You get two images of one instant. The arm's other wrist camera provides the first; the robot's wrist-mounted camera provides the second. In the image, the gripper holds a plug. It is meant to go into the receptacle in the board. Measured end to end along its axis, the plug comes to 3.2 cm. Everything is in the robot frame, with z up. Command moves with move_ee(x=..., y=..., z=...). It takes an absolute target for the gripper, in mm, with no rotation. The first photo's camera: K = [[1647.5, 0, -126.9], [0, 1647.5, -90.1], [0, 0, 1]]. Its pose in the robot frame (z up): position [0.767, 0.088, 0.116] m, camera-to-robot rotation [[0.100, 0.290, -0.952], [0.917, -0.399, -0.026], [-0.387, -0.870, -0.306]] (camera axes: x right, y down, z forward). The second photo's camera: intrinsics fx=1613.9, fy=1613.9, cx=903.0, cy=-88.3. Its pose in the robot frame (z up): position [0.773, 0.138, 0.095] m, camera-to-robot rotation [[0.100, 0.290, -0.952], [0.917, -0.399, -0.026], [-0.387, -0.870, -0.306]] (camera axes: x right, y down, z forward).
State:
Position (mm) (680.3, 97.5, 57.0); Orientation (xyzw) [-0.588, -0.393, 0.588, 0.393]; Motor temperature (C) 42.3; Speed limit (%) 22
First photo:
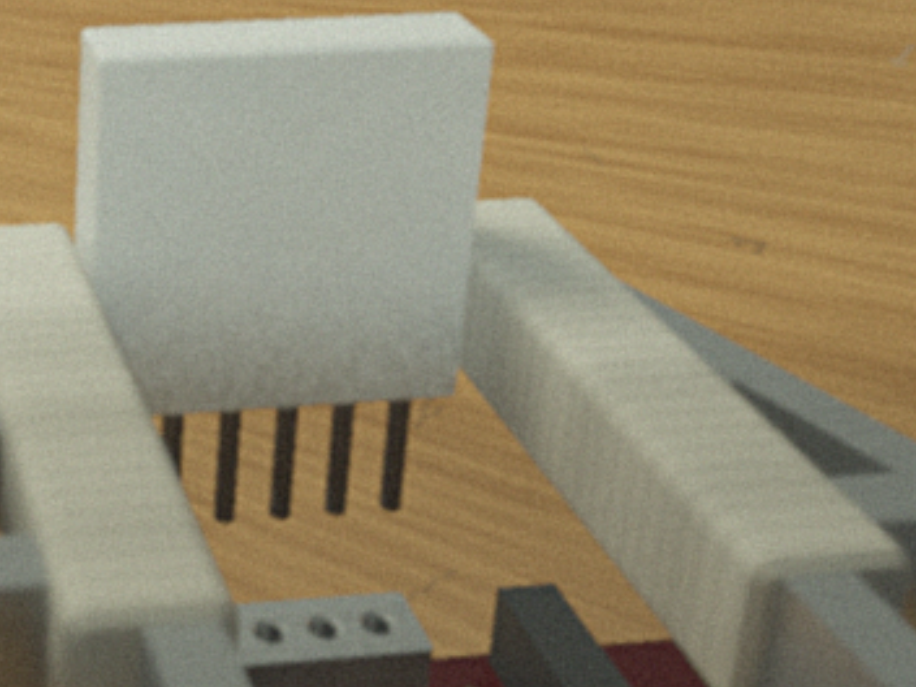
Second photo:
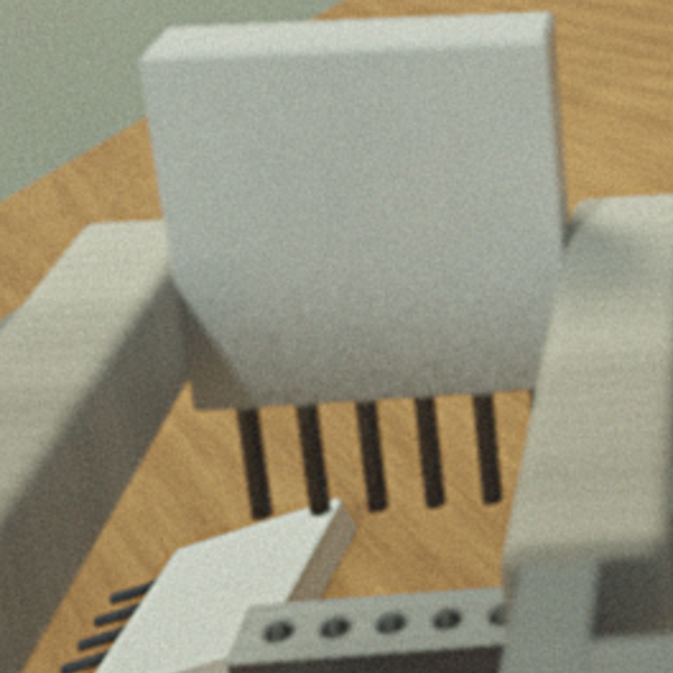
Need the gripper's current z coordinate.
57.0

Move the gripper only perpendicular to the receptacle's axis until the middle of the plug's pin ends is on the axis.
move_ee(x=680.3, y=97.5, z=57.0)

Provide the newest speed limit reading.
22%
